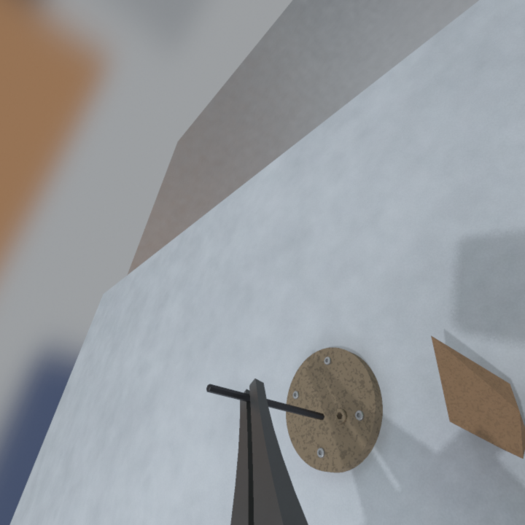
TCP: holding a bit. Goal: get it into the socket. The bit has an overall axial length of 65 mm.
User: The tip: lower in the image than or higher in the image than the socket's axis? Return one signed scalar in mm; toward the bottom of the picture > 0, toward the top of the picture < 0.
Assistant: 2.4
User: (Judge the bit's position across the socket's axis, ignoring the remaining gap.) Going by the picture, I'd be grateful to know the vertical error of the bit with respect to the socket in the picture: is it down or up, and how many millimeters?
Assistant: Down, 2.4 mm
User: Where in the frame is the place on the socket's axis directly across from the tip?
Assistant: (323, 411)
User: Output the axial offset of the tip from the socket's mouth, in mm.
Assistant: 11.4 mm
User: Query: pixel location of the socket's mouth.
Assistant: (339, 415)
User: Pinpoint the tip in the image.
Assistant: (322, 416)
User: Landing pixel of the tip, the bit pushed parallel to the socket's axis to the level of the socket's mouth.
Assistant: (337, 420)
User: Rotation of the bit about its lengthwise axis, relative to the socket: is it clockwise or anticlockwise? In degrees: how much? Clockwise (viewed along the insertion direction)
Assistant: Hard to tell from this view: probably between 16 degrees clockwise and 30 degrees anticlockwise. I'd look again from closer, or from another side.
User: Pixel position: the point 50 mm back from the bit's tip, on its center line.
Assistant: (238, 395)
